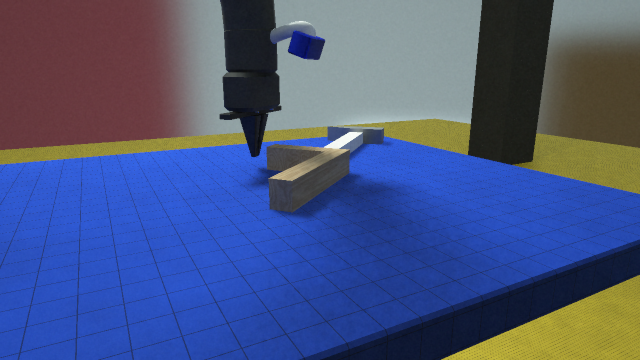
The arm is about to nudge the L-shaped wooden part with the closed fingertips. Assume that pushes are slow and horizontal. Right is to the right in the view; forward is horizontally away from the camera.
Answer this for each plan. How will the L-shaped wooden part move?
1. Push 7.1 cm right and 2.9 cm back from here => It slides, and turns clockwise by about 20° (seen from above).
